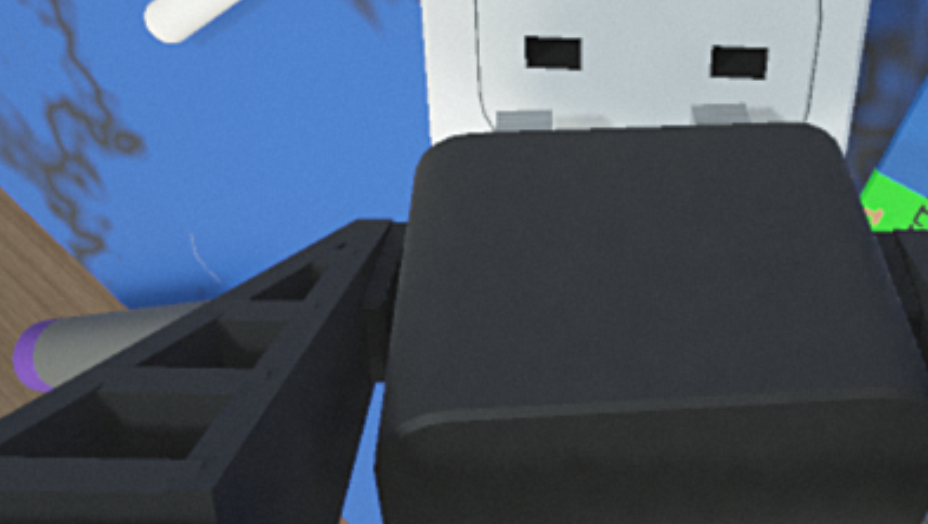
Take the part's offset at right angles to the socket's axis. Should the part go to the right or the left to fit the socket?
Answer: It should go to the right.
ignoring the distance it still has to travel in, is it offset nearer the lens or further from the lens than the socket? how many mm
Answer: further from the lens, 4.0 mm
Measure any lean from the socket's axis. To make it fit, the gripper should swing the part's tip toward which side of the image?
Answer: Right
